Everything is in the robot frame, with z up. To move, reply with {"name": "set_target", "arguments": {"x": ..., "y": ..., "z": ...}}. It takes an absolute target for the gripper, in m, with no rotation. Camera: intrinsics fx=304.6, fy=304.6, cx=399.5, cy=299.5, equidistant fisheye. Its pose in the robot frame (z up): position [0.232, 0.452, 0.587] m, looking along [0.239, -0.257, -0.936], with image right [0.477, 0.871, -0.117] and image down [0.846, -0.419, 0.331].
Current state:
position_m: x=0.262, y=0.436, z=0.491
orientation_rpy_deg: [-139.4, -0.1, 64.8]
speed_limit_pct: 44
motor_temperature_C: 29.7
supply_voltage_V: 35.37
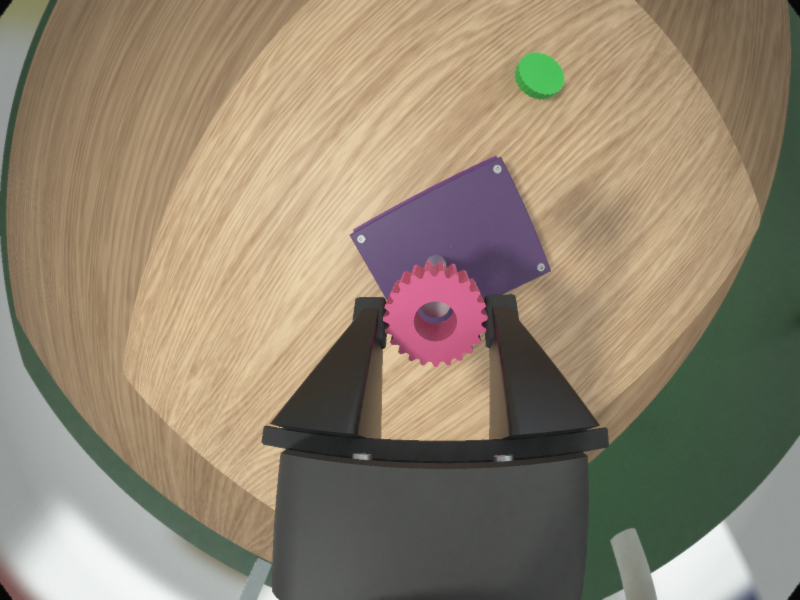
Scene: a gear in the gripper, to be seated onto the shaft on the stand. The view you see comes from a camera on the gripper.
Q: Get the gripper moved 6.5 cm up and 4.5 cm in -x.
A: {"name": "set_target", "arguments": {"x": 0.217, "y": 0.436, "z": 0.556}}
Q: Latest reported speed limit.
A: 44%
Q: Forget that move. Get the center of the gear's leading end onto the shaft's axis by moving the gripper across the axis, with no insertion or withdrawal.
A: {"name": "set_target", "arguments": {"x": 0.262, "y": 0.436, "z": 0.491}}
